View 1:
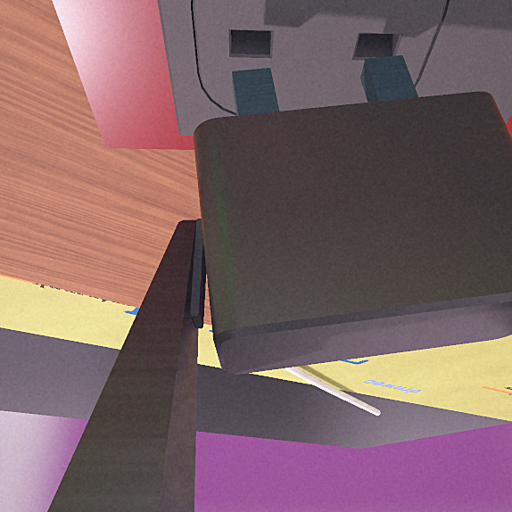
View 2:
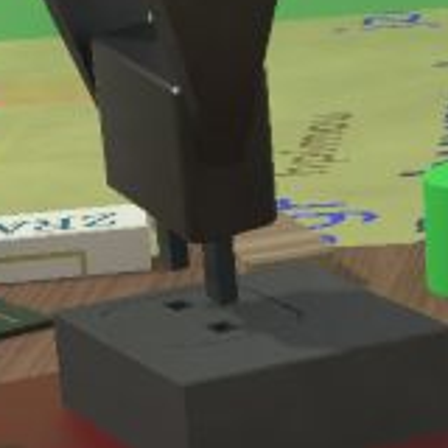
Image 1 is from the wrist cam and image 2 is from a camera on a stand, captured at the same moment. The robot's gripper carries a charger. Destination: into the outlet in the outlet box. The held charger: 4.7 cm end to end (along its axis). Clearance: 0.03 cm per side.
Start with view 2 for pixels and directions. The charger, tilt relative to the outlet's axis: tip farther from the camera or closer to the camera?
farther
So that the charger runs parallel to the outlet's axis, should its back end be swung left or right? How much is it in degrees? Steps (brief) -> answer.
Tip at (198, 282)
30 mm back along its center line: (184, 136)
If it were straight, that would be at (185, 129)
The difference has a component of 1.5 px left
At about 5.14 px/mm, that's 1.5 / 5.14 = 0.3 mm
Its back end leans asin(0.3 / 30) = 1° that way, so its tip points right
=> 1° right
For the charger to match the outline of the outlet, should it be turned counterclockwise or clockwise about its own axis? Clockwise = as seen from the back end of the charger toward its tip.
clockwise
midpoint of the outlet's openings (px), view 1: (314, 45)
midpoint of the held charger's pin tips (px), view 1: (316, 70)
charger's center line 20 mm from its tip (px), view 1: (341, 167)
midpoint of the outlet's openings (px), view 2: (200, 315)
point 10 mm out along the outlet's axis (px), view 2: (196, 266)
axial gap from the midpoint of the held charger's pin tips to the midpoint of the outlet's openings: 6.7 mm
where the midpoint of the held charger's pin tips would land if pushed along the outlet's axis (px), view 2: (201, 315)
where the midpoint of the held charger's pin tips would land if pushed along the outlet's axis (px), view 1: (313, 45)
